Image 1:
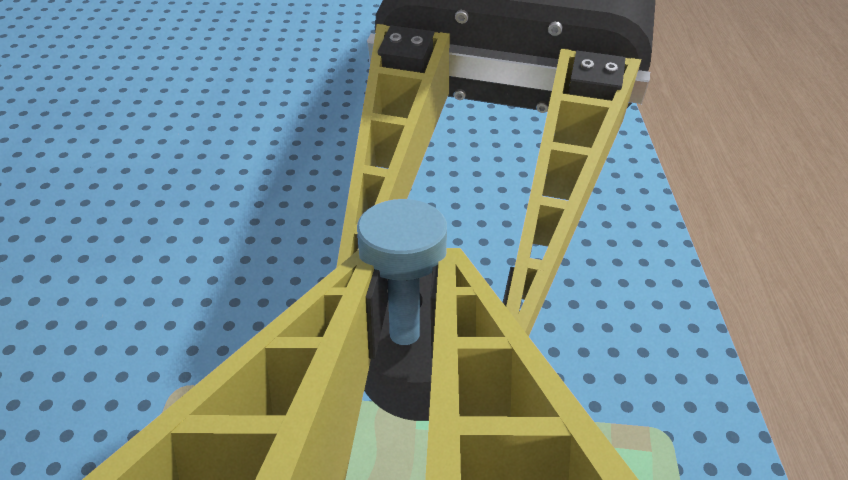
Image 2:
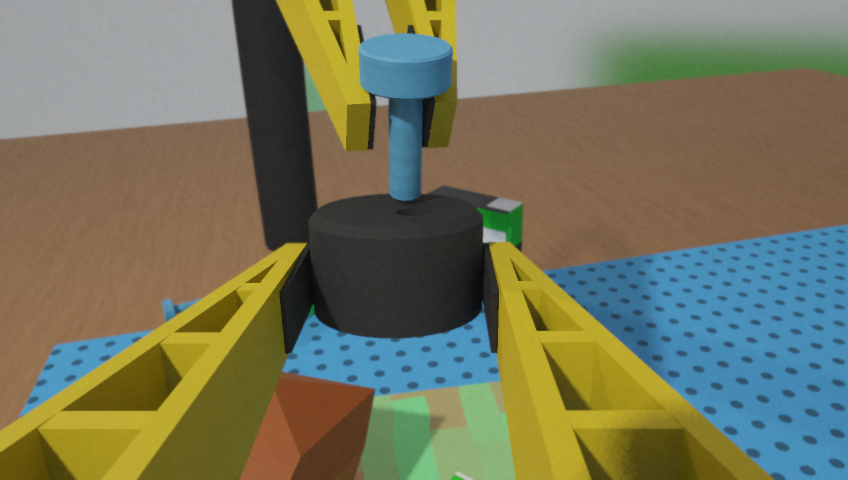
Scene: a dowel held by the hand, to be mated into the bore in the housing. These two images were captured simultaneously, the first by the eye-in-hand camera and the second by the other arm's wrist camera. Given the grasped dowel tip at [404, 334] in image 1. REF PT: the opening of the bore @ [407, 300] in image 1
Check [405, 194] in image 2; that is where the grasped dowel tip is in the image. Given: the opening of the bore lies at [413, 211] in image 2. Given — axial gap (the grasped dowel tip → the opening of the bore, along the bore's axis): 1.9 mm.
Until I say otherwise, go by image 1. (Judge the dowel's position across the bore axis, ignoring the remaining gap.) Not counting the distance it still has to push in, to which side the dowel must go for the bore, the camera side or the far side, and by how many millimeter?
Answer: To the far side, 10.2 mm.
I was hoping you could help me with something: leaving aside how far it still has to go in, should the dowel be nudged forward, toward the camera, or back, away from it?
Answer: back
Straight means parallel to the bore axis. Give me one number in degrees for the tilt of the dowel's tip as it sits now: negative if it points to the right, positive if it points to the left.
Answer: +5°
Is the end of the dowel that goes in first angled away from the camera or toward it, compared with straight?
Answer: toward
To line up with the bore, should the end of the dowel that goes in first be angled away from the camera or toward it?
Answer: away
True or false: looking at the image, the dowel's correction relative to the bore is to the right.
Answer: True
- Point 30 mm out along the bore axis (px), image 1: [398, 233]
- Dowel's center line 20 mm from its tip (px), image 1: [403, 272]
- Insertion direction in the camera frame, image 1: [0.04, 0.56, 0.83]
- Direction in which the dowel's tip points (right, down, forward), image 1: [0.00, 0.78, 0.62]
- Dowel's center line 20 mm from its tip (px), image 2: [405, 110]
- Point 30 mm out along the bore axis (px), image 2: [411, 66]
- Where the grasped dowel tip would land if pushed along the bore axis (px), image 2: [405, 202]
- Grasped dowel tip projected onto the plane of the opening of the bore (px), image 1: [405, 338]
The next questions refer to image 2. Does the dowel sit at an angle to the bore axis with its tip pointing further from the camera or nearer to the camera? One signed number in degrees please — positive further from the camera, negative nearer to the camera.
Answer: 18
